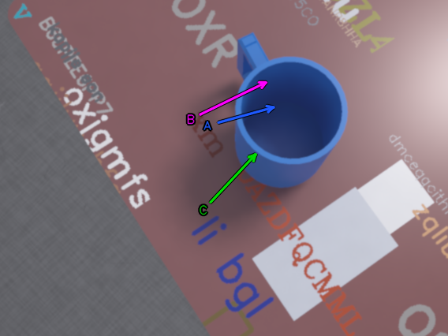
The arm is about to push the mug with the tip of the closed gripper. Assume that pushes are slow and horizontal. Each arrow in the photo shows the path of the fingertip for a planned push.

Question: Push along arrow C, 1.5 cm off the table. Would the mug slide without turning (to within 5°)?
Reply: Yes.
